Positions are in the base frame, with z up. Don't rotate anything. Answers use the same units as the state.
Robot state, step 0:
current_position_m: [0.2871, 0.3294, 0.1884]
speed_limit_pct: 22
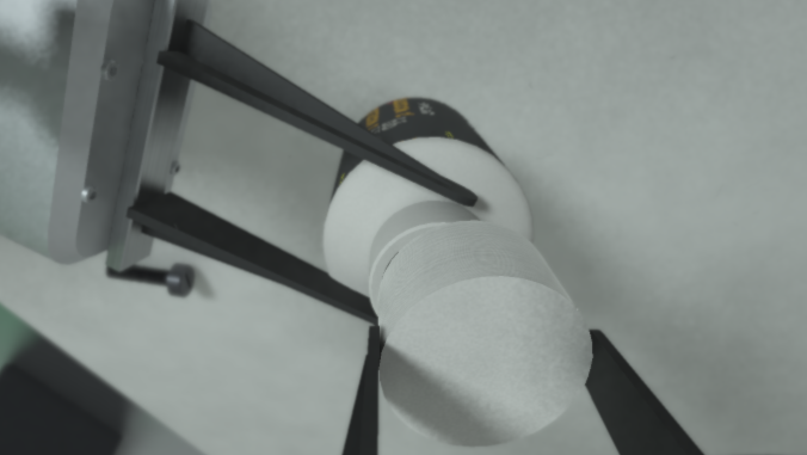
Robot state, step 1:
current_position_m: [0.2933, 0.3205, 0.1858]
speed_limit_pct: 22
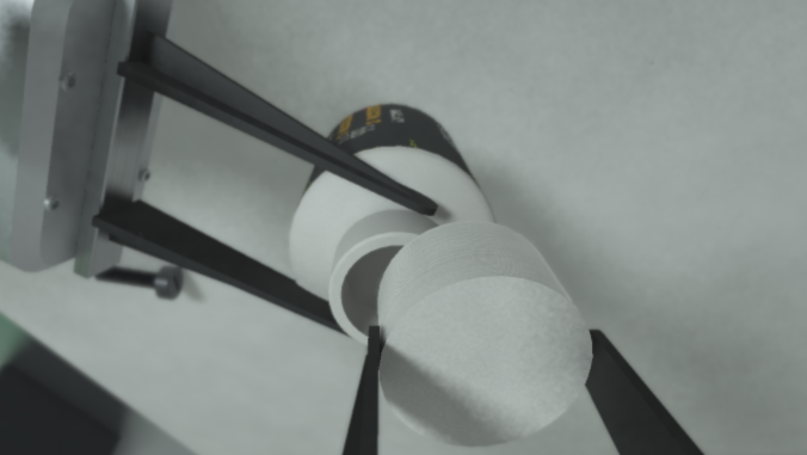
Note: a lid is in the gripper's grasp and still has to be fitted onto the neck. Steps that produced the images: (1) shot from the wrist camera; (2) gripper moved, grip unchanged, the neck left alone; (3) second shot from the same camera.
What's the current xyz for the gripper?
[0.2933, 0.3205, 0.1858]
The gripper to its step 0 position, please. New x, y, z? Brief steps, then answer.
Now at [0.2933, 0.3205, 0.1858]
Move by [-0.0062, 0.0089, 0.0026]
x: 0.2933 - 0.0062 = 0.2871
y: 0.3205 + 0.0089 = 0.3294
z: 0.1858 + 0.0026 = 0.1884
Answer: [0.2871, 0.3294, 0.1884]
